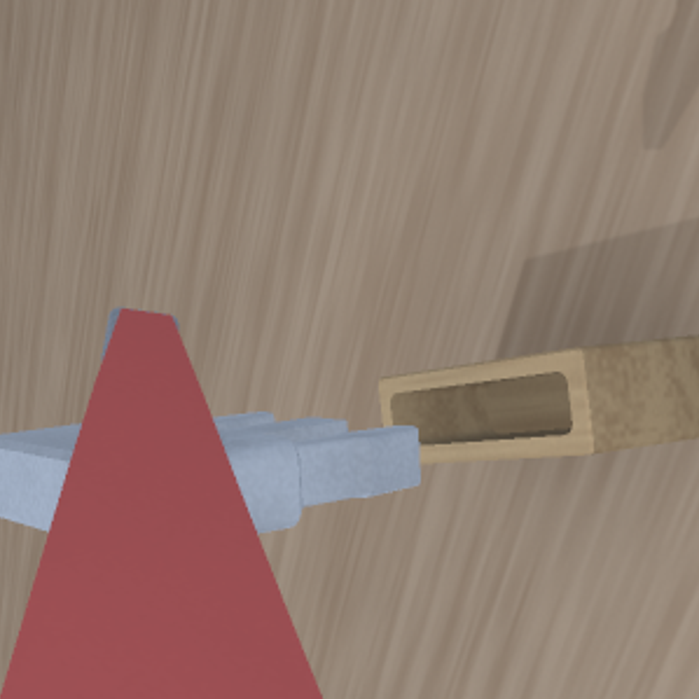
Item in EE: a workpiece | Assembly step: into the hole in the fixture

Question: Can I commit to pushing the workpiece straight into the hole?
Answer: No. Swing the workpiece's rear end 3 deg away from the camera, pivoting on its leading end. Turn it 8 deg counterclockwise, as seen from its rear end. Shift the workpiece 2.1 mm up in the image and 5.6 mm away from the camera. Then push it straight in.
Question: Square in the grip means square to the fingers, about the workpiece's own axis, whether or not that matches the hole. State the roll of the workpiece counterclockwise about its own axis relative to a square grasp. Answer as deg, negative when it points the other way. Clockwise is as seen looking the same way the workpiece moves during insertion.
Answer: 30
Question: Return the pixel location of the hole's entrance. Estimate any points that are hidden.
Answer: [473, 412]
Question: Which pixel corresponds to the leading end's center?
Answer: [333, 445]
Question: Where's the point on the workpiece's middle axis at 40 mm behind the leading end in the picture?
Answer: [62, 489]
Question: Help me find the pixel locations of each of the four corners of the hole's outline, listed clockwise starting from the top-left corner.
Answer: [389, 394], [566, 370], [573, 434], [395, 447]
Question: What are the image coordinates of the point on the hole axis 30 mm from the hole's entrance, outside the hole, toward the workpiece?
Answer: [301, 434]
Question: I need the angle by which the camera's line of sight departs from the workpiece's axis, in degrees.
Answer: 52 deg
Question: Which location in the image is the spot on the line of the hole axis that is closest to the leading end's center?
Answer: [306, 433]
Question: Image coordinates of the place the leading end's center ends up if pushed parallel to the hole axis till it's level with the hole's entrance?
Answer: [502, 423]
